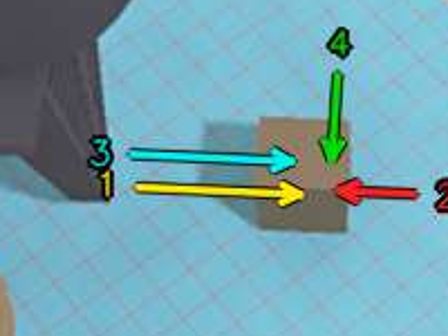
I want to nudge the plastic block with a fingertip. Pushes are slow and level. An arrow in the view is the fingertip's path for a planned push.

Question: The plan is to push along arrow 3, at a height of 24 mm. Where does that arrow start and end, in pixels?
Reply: From [131, 154] to [291, 161]

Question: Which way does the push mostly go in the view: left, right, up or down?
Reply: right

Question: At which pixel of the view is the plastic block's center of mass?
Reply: [304, 176]

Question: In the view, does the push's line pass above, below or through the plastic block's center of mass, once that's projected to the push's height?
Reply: Through it

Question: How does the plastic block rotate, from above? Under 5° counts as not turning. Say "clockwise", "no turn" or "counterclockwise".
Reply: no turn
